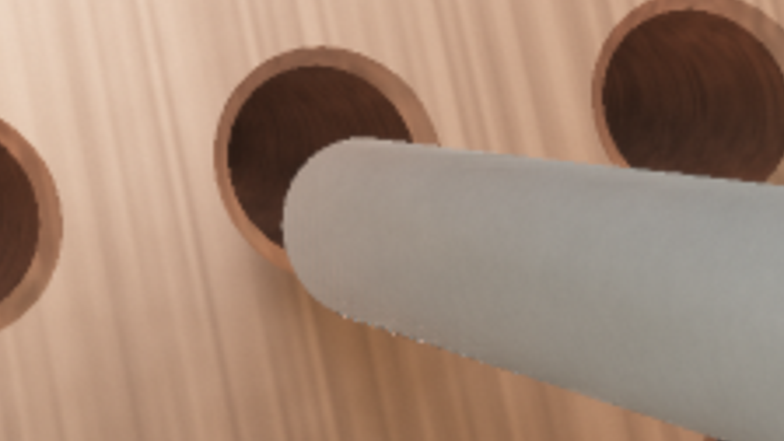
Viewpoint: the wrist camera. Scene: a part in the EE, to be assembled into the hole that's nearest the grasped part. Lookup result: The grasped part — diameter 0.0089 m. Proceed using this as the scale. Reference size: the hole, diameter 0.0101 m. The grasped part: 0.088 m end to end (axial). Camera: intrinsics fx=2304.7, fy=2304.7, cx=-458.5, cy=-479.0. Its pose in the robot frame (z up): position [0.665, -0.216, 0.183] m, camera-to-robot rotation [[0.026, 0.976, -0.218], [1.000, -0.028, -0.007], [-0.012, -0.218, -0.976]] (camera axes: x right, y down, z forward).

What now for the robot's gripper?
Shift the part 2.9 mm up in the image. Then push it straight in.
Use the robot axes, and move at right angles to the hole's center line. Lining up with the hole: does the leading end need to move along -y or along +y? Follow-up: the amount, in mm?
+y, 0.4 mm
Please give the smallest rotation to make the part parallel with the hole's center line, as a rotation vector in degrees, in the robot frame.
[2, 0, 0]
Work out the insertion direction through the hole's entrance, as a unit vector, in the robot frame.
[0.00, 0.00, -1.00]
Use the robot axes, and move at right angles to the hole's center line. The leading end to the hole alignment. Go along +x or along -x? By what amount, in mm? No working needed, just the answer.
-x, 2.8 mm
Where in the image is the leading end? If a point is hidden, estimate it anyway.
[363, 228]
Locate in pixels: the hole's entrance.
[328, 163]
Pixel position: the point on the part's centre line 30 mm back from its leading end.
[658, 293]
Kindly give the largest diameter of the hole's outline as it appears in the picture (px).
202 px
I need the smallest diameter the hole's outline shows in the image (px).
185 px
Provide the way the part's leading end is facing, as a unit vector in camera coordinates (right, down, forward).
[-0.02, 0.22, 0.98]
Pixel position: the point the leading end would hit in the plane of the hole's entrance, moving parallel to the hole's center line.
[326, 219]
